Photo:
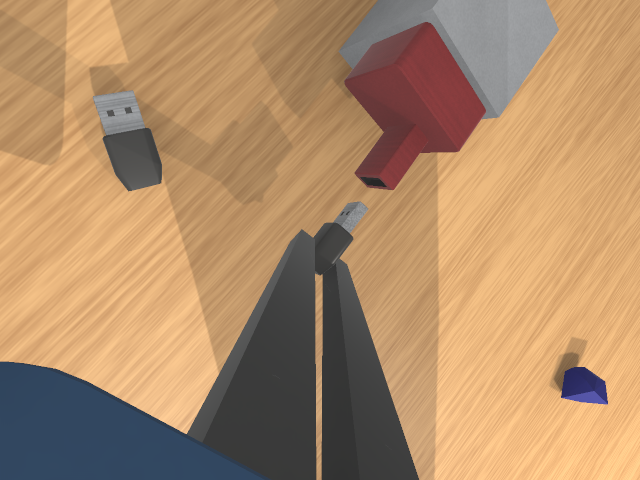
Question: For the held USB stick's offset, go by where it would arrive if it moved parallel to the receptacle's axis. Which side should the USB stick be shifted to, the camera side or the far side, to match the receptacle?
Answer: The camera side, 6 mm.

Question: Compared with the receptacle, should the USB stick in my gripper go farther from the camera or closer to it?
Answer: It should go closer to the camera.

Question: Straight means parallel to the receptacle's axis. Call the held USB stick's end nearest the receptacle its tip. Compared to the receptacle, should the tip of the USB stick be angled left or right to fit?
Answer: Left.

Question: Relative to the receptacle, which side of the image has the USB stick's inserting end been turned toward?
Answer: Right
